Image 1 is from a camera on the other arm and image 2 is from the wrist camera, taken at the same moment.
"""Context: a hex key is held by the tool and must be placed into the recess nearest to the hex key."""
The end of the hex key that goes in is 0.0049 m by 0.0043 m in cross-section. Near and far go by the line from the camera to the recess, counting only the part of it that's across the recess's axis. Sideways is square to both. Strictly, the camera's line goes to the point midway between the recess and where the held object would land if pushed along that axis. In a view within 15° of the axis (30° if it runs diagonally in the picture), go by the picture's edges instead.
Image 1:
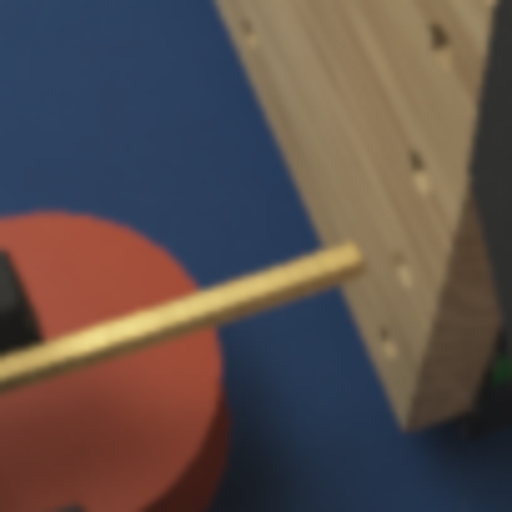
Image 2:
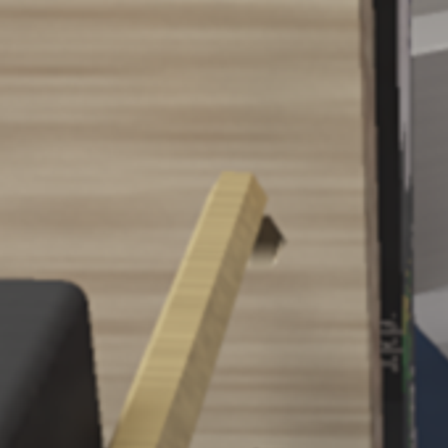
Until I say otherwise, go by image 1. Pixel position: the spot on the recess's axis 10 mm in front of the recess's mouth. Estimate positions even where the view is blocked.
[331, 291]

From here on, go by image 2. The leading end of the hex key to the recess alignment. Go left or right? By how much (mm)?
right, 2.6 mm

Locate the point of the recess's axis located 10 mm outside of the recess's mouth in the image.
[240, 283]

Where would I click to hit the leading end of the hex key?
[239, 195]

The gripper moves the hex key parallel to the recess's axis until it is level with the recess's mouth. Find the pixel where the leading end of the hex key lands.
[249, 170]

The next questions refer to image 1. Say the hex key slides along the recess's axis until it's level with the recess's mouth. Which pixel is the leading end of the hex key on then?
[405, 243]

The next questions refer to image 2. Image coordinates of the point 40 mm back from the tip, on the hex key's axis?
[152, 434]

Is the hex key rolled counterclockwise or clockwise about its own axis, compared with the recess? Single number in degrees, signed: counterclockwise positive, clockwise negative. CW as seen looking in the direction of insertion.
-1.7

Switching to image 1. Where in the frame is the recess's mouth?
[401, 268]

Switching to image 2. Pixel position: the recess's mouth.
[255, 240]

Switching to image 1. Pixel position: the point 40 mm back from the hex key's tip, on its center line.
[59, 357]

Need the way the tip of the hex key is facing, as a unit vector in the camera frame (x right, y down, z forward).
[0.95, -0.30, 0.13]

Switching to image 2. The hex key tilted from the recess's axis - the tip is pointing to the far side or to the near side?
near side

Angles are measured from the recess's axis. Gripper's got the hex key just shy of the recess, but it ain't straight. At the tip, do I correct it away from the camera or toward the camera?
Away

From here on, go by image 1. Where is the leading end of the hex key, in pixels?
[359, 258]

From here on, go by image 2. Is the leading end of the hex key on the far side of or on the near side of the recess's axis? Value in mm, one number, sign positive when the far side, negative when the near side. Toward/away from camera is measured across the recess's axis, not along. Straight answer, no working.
-5.9

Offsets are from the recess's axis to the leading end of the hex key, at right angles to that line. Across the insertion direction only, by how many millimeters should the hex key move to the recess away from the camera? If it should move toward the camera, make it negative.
+5.9 mm
